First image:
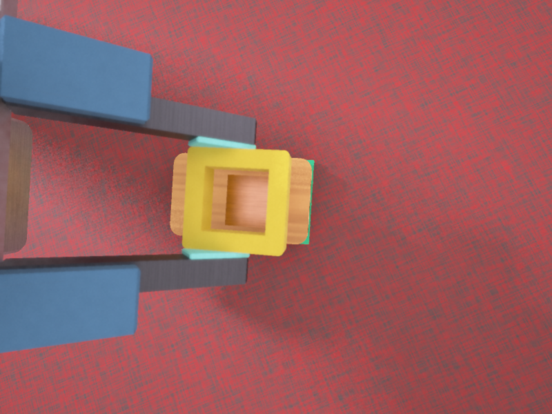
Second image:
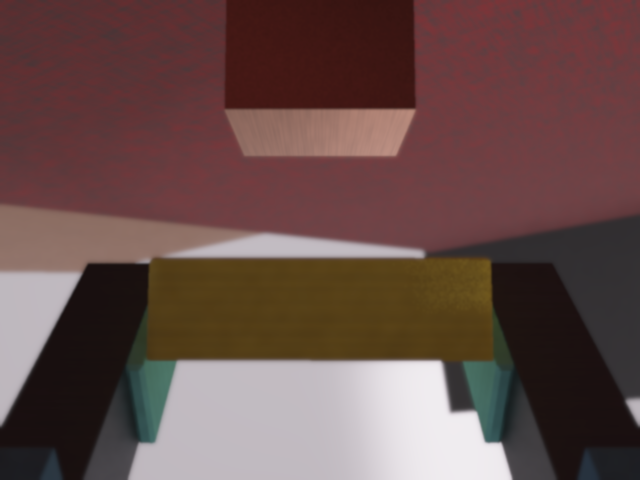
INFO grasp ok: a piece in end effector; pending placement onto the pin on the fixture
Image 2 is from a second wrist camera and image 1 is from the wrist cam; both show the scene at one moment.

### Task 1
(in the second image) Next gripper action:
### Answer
It's lined up and straight, so guide it straight on.
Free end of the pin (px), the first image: (251, 201)
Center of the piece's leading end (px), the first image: (241, 200)
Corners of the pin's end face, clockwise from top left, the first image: (227, 174), (278, 177), (275, 228), (224, 225)
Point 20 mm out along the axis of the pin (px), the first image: (241, 200)
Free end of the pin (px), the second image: (320, 135)
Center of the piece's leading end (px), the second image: (320, 271)
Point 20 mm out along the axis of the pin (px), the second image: (320, 276)
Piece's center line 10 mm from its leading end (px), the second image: (319, 344)
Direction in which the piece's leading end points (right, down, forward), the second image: [0.00, -0.99, 0.13]
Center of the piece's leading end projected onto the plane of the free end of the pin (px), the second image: (320, 135)
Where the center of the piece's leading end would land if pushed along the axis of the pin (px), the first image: (251, 201)
